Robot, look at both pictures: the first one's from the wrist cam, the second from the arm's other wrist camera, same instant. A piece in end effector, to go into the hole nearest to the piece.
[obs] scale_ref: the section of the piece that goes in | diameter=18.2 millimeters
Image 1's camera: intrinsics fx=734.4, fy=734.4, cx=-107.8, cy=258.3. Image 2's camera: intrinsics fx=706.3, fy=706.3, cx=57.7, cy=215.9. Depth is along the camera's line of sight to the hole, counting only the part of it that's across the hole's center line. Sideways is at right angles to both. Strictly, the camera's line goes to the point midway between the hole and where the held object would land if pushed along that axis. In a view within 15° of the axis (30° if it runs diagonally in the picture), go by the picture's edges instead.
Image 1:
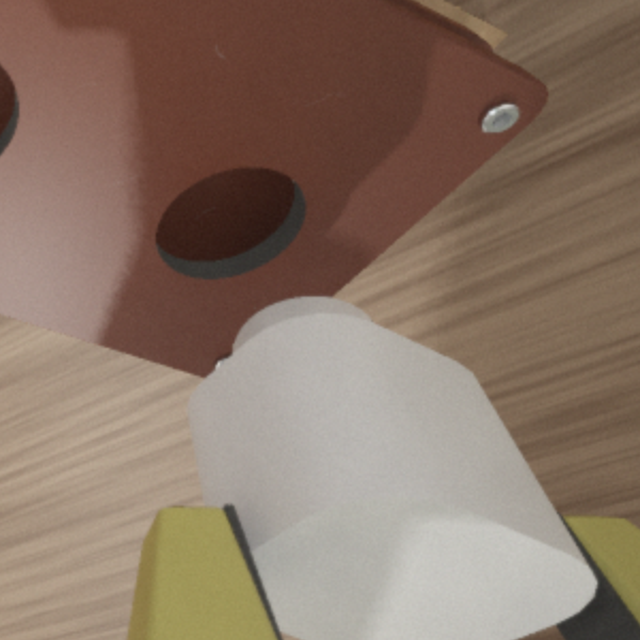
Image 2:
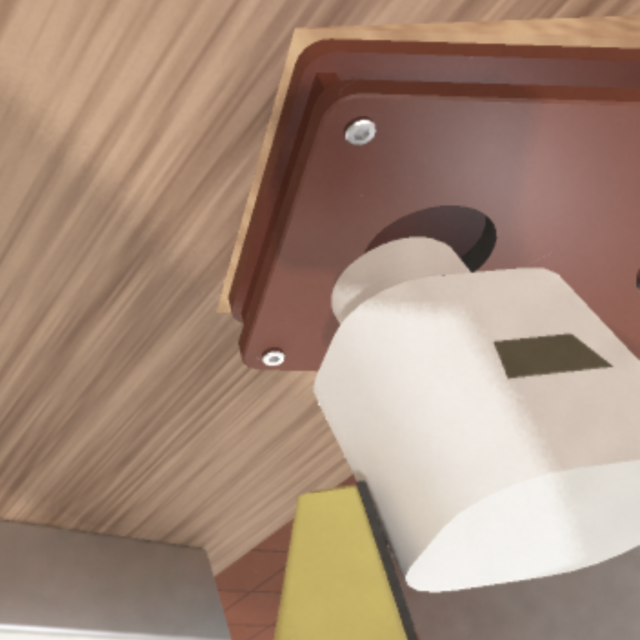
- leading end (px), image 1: [301, 342]
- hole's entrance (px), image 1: [229, 226]
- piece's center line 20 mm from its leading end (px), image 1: [345, 459]
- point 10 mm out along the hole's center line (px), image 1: [254, 273]
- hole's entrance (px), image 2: [428, 252]
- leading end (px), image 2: [390, 281]
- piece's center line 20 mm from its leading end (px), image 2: [470, 398]
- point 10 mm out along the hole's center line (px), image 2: [452, 299]
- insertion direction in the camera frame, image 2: [0.01, -0.67, 0.74]
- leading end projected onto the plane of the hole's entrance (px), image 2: [363, 222]
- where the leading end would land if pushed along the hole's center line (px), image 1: [268, 281]
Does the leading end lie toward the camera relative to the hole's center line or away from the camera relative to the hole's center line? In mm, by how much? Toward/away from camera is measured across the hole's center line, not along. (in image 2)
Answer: 12.5 mm toward
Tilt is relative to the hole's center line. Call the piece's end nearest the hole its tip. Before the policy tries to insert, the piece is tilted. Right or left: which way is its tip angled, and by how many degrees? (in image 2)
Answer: Left, 8 degrees
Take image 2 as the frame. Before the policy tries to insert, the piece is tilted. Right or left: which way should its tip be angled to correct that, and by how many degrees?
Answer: Right, 8 degrees
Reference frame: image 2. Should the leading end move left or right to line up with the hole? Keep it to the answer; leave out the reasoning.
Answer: right
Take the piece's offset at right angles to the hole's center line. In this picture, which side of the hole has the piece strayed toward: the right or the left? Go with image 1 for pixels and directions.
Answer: It has strayed toward the right.
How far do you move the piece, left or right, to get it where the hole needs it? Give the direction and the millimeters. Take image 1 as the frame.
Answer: 1.2 mm left
